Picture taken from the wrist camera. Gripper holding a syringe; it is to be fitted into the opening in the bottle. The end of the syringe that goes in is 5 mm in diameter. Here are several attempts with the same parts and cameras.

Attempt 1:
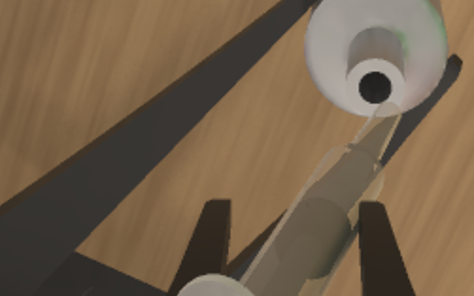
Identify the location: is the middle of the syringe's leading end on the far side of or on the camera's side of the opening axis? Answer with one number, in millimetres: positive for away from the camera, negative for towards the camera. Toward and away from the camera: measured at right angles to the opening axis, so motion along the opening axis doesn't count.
-1.2

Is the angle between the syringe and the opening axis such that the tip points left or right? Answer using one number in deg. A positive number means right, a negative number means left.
+12

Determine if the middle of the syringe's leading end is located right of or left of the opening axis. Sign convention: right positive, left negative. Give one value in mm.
+2.2
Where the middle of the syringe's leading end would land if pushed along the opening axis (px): [388, 80]
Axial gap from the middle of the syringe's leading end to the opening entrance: 18.6 mm

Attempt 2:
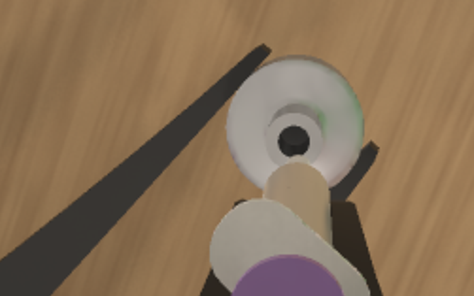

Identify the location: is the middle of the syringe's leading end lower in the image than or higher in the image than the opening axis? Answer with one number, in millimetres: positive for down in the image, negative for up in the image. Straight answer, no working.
+1.5

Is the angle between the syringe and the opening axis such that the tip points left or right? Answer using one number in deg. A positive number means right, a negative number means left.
0

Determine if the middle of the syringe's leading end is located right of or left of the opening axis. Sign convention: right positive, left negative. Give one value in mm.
+1.0
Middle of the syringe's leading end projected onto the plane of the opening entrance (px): [299, 150]

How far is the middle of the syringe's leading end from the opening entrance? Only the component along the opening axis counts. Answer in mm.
Can't tell exactly from nearly end-on: about 10 to 35 mm. A look from the side would help.
